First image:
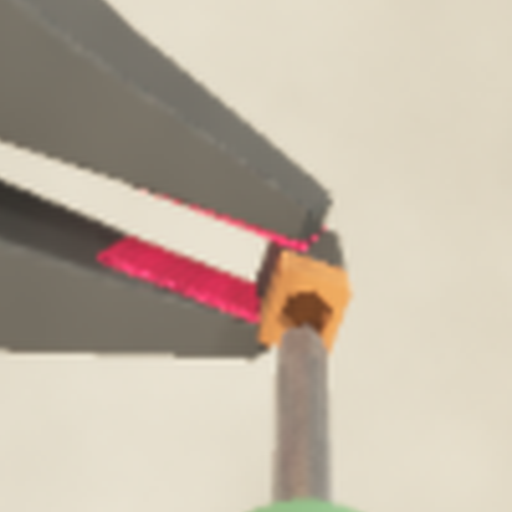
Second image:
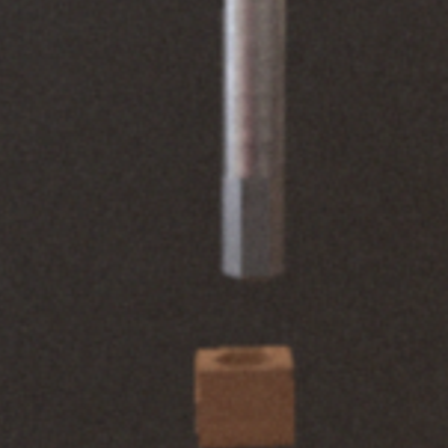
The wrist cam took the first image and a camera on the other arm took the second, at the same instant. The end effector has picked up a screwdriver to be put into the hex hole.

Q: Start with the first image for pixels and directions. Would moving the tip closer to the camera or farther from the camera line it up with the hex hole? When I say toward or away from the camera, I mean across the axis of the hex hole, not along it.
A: Closer

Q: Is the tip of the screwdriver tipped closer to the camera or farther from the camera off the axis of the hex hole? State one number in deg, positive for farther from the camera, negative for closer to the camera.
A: -1

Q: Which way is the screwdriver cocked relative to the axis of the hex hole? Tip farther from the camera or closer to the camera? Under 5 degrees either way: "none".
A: none
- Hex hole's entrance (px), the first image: (305, 315)
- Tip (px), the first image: (301, 347)
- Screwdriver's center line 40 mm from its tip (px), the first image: (302, 493)
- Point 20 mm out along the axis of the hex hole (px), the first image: (312, 370)
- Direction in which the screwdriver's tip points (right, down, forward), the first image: [0.01, -0.43, 0.90]
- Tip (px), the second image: (253, 275)
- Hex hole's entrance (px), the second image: (243, 358)
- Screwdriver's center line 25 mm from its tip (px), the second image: (254, 23)
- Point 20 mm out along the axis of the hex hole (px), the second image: (236, 161)
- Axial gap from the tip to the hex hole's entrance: 9 mm
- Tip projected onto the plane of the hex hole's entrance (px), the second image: (256, 359)
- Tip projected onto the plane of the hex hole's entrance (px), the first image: (298, 324)
